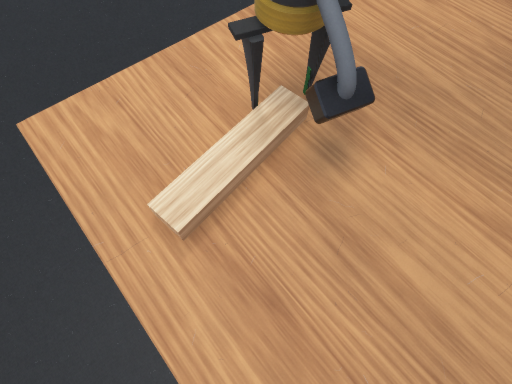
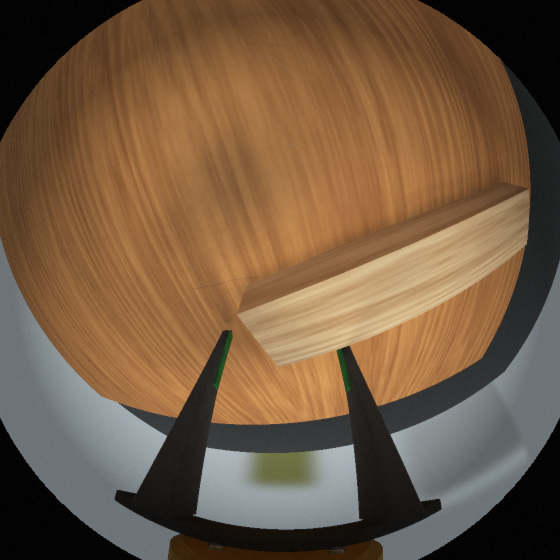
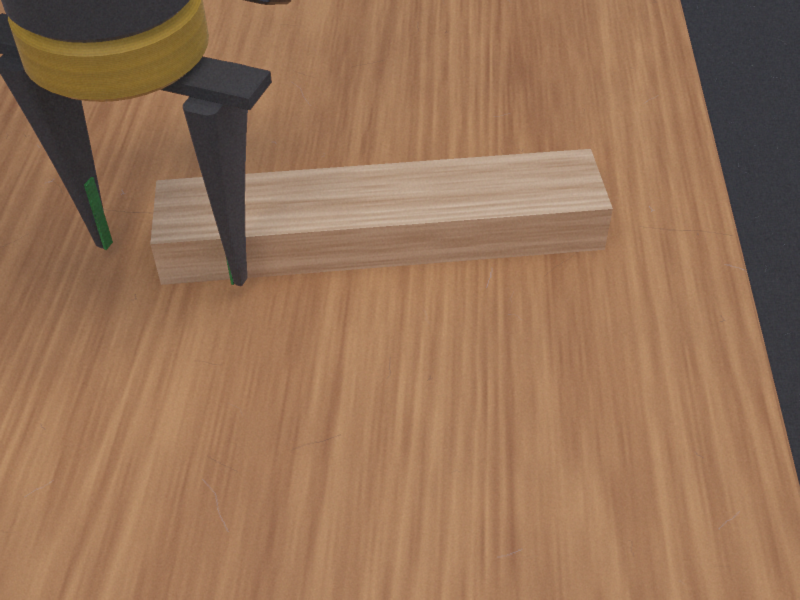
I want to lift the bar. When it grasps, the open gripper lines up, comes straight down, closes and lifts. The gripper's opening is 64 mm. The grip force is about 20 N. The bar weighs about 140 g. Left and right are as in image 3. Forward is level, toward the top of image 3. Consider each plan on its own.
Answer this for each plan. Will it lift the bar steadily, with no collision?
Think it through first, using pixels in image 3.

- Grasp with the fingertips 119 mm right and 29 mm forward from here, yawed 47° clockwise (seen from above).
Open fingertips: [405, 177] and [458, 262]
Their height above the table: 7 mm
Way in: clear.
The fingers overlap it by 19 mm from their tips.
Width at the pads: 46 mm
Once gripped, the pads press on it about 15° from head-on.
Weight: about 140 g
Center of mass: [381, 215], 24 mm horizontally from the middle of where it's gripped
The pads can hold that.
Answer: Yes

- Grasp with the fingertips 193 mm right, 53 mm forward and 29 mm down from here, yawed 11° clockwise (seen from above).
Open fingertips: [517, 205] and [632, 250]
Their height above the table: -22 mm
Way in: a finger hits the table at [643, 216].
Answer: No

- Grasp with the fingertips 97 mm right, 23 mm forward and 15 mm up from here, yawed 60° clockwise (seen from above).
Open fingertips: [372, 159] and [393, 251]
Their height above the table: 23 mm
Way in: clear.
The fingers overlap it by 3 mm from their tips.
Width at the pads: 42 mm
Once gripped, the pads press on it head-on.
Weight: about 140 g
Center of mass: [381, 215], 1 mm horizontally from the middle of where it's gripped
The pads can hold that.
Answer: Yes

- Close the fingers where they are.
Open fingertips: [110, 246] and [233, 280]
Their height above the table: 7 mm
Way in: clear.
The fingers overlap it by 18 mm from their tips.
They meet a corner or a slope.
That's too steep for friction to hold.
Answer: No

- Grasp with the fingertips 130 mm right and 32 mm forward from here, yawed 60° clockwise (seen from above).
Open fingertips: [439, 172] and [466, 261]
Their height above the table: 7 mm
Way in: clear.
The fingers overlap it by 19 mm from their tips.
Width at the pads: 42 mm
Once gripped, the pads press on it head-on.
Weight: about 140 g
Center of mass: [381, 215], 34 mm horizontally from the middle of where it's gripped
The pads can hold that.
Answer: Yes

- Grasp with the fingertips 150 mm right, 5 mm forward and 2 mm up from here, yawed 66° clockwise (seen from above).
Open fingertips: [491, 203] and [509, 301]
Their height above the table: 9 mm
Way in: a finger hits the bar at [487, 177].
Answer: No

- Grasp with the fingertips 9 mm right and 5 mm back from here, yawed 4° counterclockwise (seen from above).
Open fingertips: [125, 257] and [255, 285]
Their height above the table: 7 mm
Way in: clear.
The fingers overlap it by 19 mm from their tips.
They only catch its edge, so the first finger pushes it aside.
Answer: No

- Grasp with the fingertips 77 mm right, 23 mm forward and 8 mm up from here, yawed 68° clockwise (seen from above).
Open fingertips: [341, 171] and [341, 265]
Their height above the table: 15 mm
Way in: clear.
The fingers overlap it by 11 mm from their tips.
Width at the pads: 42 mm
Once gripped, the pads press on it head-on.
Weight: about 140 g
Center of mass: [381, 215], 18 mm horizontally from the middle of where it's gripped
The pads can hold that.
Answer: Yes
